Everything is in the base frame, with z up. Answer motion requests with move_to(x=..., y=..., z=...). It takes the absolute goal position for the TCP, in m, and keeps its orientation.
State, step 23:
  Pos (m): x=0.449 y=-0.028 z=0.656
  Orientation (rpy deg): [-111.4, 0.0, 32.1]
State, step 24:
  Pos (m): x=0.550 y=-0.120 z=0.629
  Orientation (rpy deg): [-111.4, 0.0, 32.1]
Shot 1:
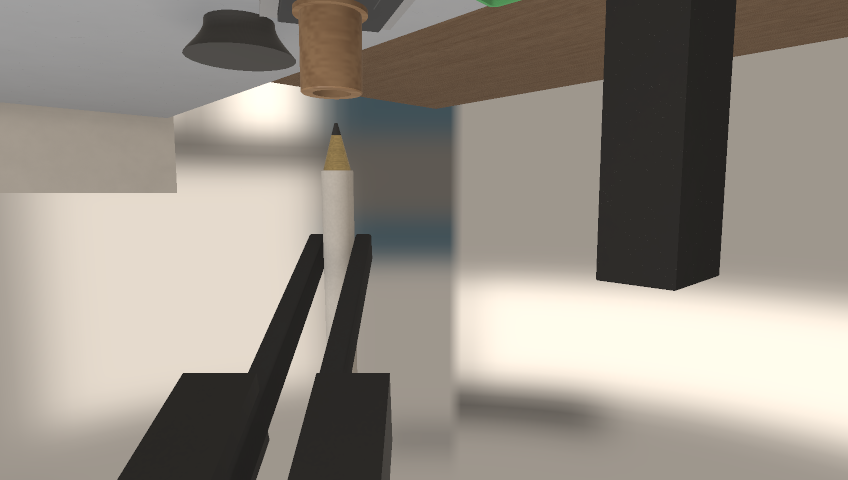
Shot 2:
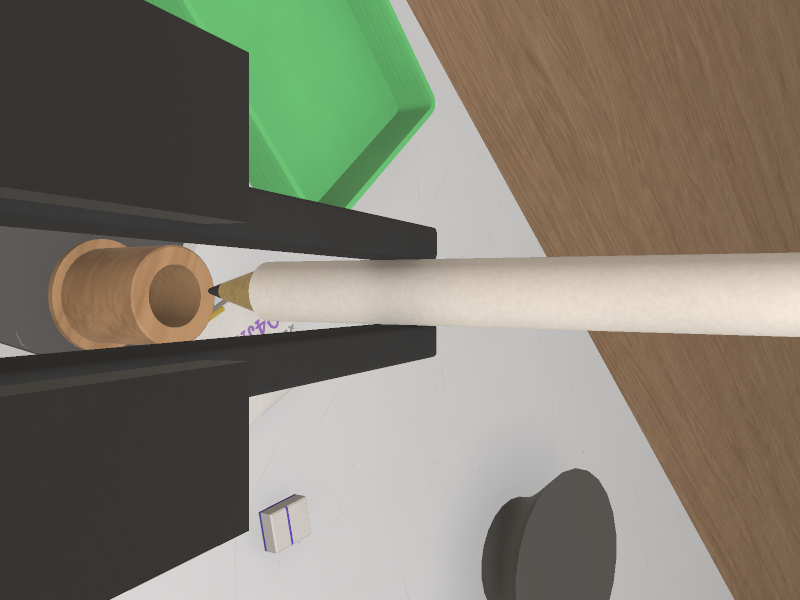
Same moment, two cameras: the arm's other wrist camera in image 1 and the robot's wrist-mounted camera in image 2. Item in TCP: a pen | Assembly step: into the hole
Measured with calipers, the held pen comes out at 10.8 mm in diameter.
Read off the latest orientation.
[-111.4, 0.0, 32.1]
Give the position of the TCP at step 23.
x=0.449 y=-0.028 z=0.656
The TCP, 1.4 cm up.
move_to(x=0.550, y=-0.120, z=0.643)
